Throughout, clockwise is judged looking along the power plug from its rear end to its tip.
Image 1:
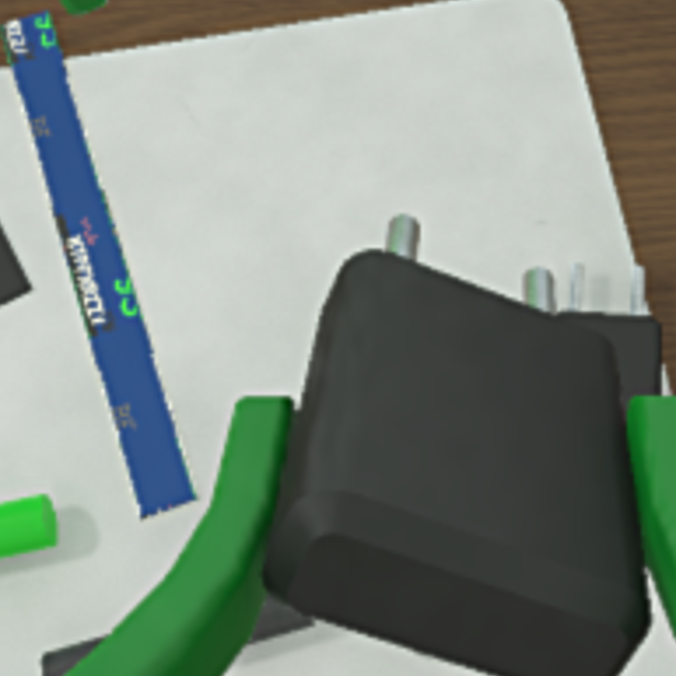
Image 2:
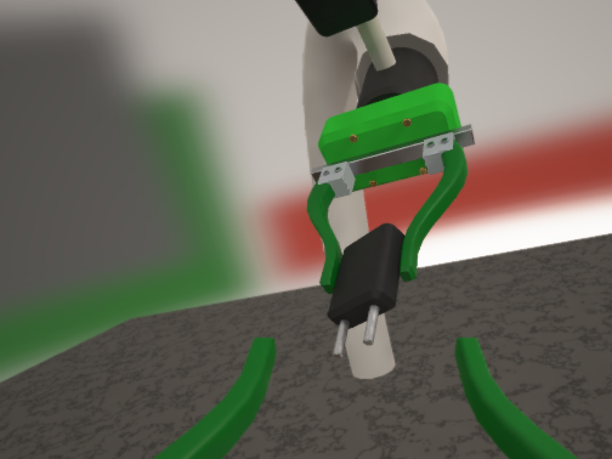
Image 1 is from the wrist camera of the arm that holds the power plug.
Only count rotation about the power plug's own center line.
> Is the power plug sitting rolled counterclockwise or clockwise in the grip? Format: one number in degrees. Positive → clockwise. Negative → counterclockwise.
23
